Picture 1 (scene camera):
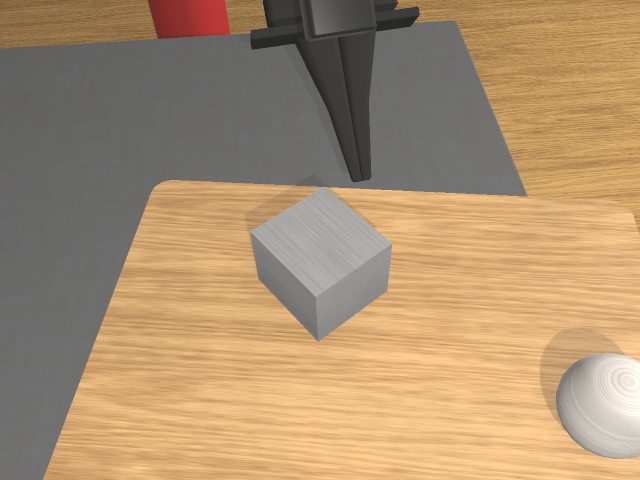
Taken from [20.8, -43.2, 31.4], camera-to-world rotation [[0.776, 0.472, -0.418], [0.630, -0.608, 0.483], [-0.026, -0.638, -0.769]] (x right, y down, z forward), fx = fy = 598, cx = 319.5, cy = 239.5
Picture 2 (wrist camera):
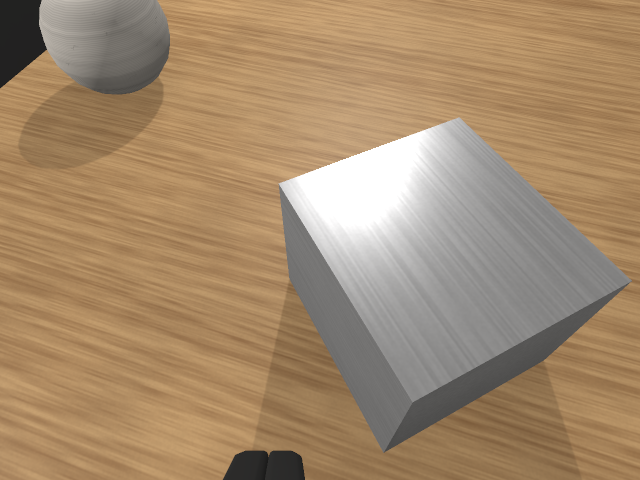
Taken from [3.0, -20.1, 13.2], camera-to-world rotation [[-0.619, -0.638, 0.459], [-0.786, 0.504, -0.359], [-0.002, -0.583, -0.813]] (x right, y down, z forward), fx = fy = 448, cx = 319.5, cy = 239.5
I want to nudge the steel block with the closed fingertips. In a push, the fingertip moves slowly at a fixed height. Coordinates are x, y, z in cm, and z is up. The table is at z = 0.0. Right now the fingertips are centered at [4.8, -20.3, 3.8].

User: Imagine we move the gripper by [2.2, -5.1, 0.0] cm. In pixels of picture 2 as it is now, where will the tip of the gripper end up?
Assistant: [384, 249]

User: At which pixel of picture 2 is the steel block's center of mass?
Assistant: [422, 279]

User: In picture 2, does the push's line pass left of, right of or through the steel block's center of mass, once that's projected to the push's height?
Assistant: Left of it

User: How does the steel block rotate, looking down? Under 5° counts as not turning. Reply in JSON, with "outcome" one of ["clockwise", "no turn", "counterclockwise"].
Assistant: {"outcome": "clockwise"}
